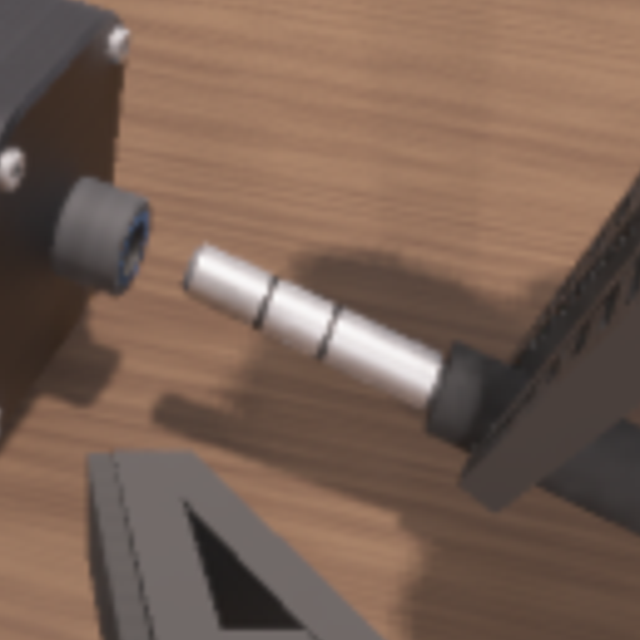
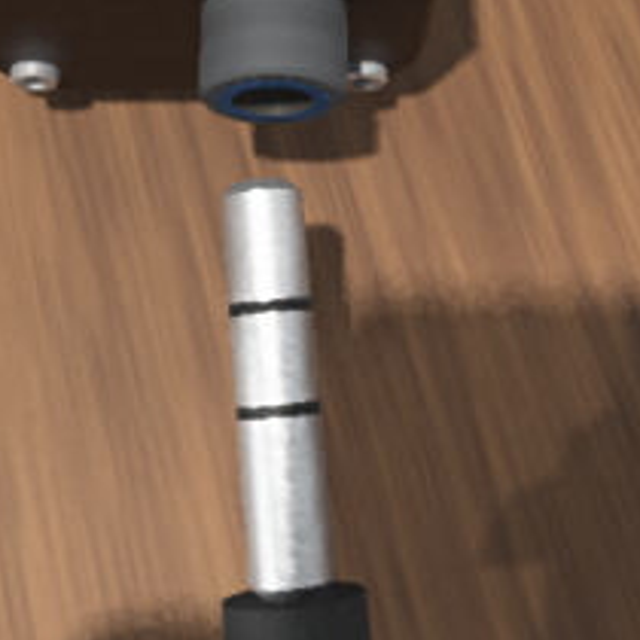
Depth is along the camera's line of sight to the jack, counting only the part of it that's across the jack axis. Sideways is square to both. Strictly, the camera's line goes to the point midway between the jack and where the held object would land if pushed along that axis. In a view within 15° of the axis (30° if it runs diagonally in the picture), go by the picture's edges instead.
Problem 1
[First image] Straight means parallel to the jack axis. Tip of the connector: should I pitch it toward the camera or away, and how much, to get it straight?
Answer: Away, 10°

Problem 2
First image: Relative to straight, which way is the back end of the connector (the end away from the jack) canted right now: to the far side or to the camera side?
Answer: Far side

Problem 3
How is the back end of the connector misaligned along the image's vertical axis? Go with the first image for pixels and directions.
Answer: Tilted down

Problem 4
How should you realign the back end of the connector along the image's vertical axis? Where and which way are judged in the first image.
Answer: Tilt it up

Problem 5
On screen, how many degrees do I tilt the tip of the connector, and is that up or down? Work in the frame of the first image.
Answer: 5°, down

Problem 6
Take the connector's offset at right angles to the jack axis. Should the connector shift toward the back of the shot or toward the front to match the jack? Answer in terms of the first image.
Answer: Toward the back

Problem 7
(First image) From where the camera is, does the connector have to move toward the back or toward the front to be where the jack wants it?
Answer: back

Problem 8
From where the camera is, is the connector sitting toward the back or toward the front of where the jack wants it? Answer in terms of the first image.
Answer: front
